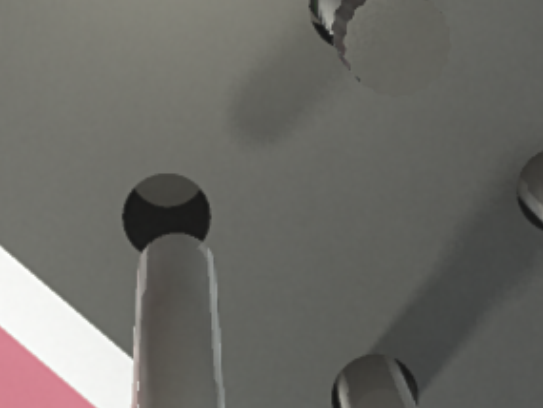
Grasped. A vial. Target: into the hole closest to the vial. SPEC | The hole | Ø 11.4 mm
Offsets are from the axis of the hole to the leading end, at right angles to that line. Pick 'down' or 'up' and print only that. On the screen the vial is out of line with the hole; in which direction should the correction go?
up
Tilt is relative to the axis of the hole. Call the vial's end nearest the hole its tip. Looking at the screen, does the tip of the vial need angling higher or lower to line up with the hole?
Lower
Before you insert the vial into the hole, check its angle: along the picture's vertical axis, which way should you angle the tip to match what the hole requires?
Down
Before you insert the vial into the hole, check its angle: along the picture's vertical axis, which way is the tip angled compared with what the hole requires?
Up
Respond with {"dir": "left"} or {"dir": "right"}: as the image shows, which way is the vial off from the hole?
{"dir": "right"}
